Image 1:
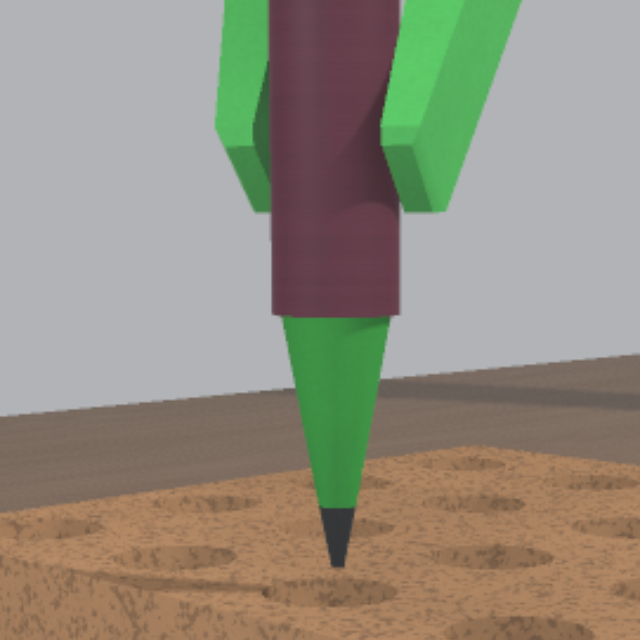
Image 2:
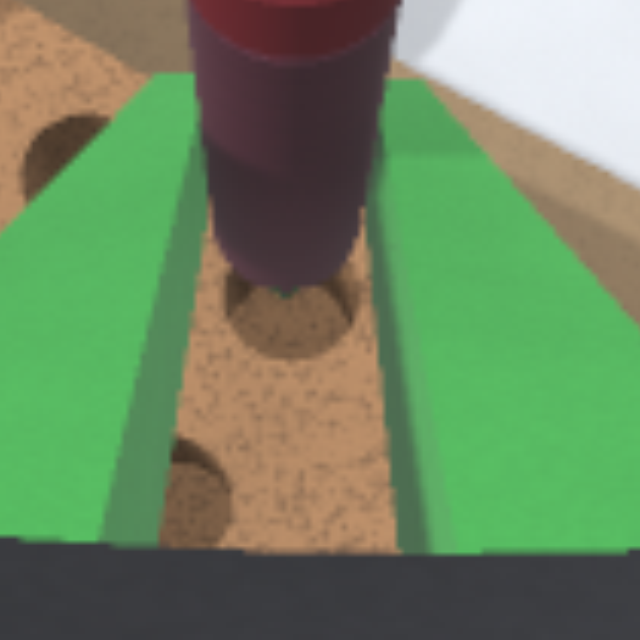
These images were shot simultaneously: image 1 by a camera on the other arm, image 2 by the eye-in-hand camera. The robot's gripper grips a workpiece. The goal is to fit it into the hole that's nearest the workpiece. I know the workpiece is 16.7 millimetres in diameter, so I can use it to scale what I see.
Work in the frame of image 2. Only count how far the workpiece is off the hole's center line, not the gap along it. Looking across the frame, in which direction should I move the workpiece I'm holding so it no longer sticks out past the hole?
To the right.
